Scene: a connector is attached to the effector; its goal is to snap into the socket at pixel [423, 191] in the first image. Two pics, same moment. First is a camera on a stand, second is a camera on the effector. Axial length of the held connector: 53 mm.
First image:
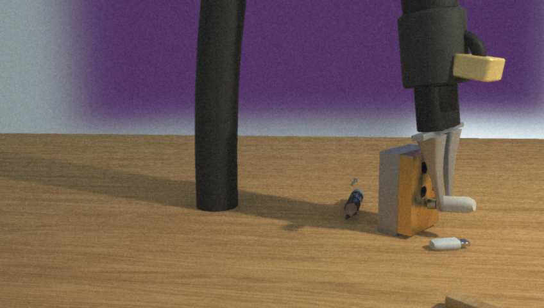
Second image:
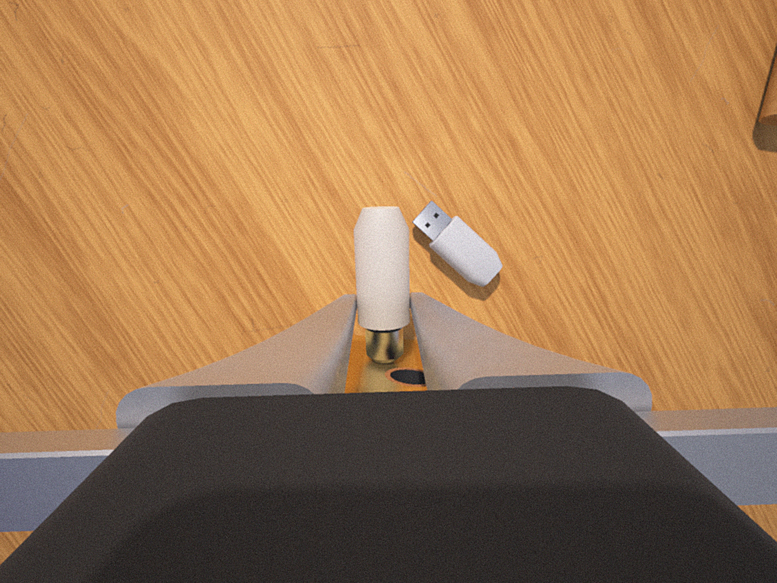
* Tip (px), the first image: (427, 203)
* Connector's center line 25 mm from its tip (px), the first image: (448, 204)
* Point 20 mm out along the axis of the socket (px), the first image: (439, 194)
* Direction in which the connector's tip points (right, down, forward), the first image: [-0.78, 0.01, 0.63]
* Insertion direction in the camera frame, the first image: [-0.71, -0.12, 0.69]
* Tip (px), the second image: (384, 357)
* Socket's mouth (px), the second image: (410, 376)
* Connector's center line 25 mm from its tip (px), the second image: (383, 290)
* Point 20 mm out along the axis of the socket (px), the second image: (416, 316)
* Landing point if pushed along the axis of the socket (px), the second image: (384, 359)
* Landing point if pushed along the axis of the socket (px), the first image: (426, 203)
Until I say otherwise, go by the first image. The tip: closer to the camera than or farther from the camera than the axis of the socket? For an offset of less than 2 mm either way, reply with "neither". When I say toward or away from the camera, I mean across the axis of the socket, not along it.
Farther
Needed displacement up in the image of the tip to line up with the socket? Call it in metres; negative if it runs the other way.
0.0120
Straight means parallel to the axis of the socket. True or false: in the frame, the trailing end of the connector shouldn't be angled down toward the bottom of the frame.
False
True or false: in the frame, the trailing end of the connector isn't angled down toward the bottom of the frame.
True
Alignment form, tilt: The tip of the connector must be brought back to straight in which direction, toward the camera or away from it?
The tip must be brought back 4° away from the camera.
